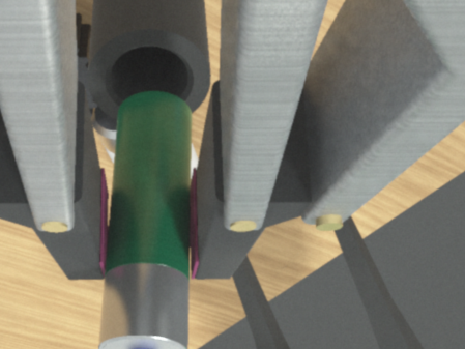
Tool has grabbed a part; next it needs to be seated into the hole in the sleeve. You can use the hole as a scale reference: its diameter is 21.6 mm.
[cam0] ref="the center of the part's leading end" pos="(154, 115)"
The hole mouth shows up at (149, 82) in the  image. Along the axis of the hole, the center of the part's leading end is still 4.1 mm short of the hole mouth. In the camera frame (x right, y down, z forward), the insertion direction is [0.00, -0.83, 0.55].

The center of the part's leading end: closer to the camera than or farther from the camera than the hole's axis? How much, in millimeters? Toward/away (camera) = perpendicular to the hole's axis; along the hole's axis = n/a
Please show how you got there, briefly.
Tip at (154, 115), hole at (149, 82)
Gap along the axis ≈ 4.1 mm
Pushed straight in, it lands at (154, 105)
Its miss has a component of 23.3 px farther from the camera
Scale that way ≈ 2.77 px/mm
Offset = 23.3 / 2.77 = 8.4 mm
Final answer: Farther, 8.4 mm
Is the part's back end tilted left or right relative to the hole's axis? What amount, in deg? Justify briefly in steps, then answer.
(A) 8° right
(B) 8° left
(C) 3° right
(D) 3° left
Tip at (154, 115)
50 mm back along its center line: (146, 275)
If it were straight, that would be at (156, 263)
The difference has a component of 9.9 px left
At about 4.12 px/mm, that's 9.9 / 4.12 = 2.4 mm
Its back end leans asin(2.4 / 50) = 3° that way, so its tip points right
Final answer: D
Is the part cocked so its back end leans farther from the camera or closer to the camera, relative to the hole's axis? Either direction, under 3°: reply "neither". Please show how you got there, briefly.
Tip at (154, 115)
50 mm back along its center line: (146, 275)
If it were straight, that would be at (156, 263)
The difference has a component of 13.6 px farther from the camera
At about 2.24 px/mm, that's 13.6 / 2.24 = 6.1 mm
Its back end leans asin(6.1 / 50) = 7° that way, so its tip points closer to the camera
Final answer: Farther
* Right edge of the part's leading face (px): (192, 116)
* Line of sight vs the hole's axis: 40°
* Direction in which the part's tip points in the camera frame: [0.05, -0.89, 0.45]
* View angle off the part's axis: 50°
